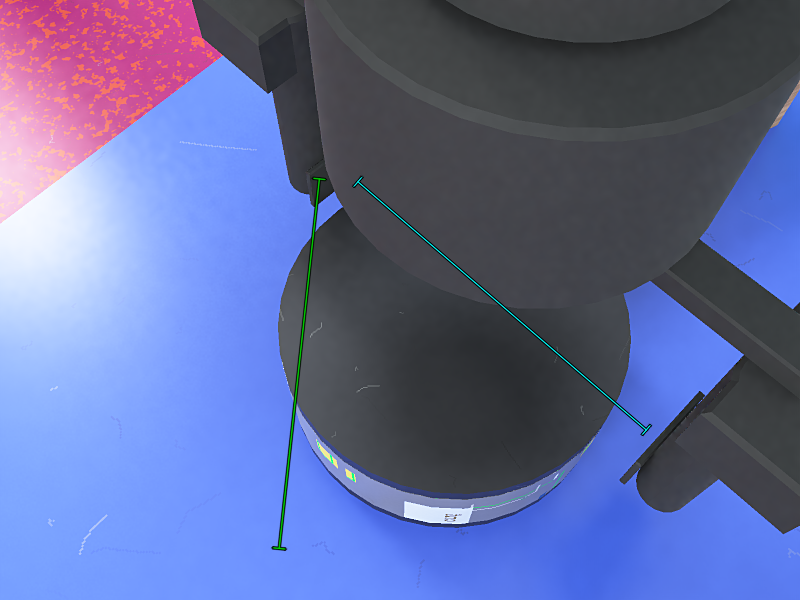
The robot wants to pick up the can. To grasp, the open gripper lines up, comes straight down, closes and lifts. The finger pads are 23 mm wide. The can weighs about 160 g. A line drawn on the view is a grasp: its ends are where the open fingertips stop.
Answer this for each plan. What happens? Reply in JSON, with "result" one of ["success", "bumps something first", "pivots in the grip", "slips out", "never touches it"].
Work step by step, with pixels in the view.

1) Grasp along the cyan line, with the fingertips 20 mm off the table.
Open fingertips: (357, 181) and (646, 429)
Way in: clear.
The fingers overlap it by 15 mm from their tips.
Width at the pads: 83 mm
Once gripped, the pads press on it about 10° from head-on.
Weight: about 160 g
Center of mass: (449, 348), 17 mm horizontally from the middle of where it's gripped
The pads can hold that.
Answer: {"result": "success"}
